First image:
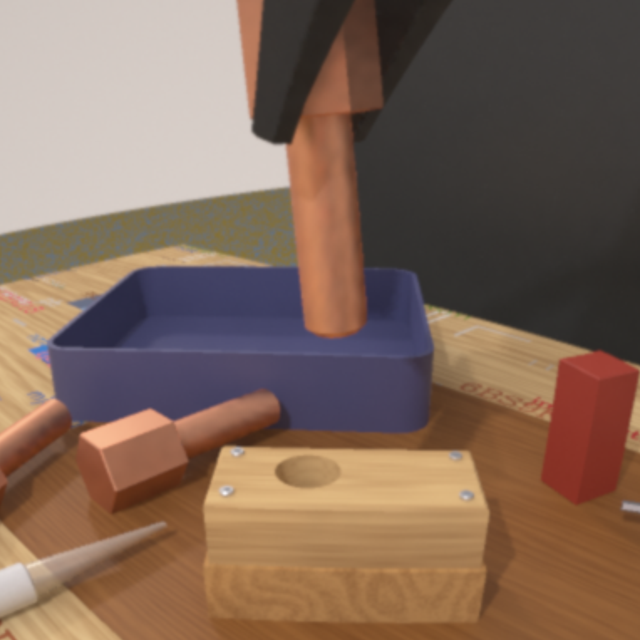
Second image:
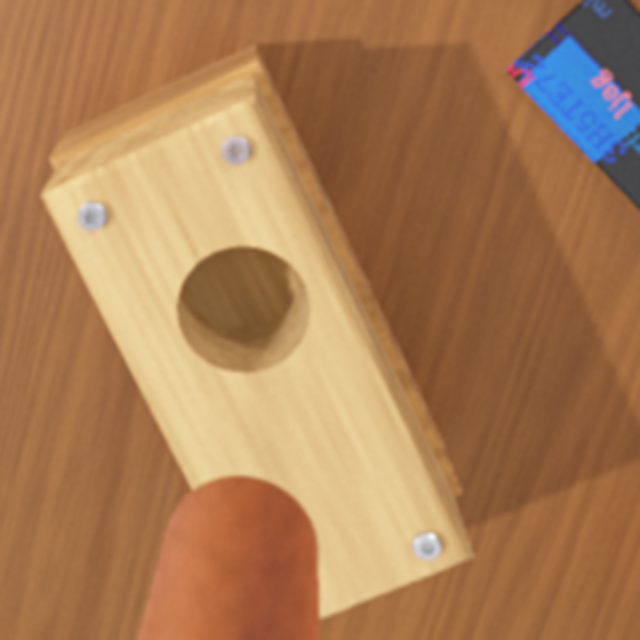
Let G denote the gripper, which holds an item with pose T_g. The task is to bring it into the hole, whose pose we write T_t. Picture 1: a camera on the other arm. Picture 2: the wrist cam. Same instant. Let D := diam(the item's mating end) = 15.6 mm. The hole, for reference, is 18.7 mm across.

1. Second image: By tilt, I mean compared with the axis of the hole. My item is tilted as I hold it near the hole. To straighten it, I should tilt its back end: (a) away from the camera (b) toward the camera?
a
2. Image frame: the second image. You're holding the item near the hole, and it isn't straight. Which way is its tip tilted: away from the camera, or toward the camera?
away
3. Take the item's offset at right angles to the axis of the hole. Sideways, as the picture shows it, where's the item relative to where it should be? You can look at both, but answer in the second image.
Too far left
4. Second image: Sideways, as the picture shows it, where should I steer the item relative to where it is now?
Further right
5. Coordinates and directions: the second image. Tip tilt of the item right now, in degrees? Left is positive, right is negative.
-4°
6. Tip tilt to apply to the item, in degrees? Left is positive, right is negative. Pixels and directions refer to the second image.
+4°
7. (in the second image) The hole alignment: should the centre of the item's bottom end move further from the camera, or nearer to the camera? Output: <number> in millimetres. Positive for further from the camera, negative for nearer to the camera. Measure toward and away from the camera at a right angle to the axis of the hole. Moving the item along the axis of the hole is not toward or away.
-8.4
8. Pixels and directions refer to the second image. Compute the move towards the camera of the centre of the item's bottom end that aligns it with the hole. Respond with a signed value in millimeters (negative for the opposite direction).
8.4
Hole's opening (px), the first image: (308, 471)
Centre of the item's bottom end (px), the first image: (336, 329)
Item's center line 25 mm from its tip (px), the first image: (327, 231)
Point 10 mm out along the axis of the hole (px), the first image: (307, 439)
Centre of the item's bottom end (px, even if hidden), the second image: (242, 540)
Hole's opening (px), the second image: (243, 310)
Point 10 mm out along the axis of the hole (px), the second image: (244, 338)
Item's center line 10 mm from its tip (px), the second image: (236, 591)
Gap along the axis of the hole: 43.3 mm
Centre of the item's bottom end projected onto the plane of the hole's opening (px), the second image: (239, 367)
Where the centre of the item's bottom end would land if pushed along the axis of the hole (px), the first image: (334, 478)
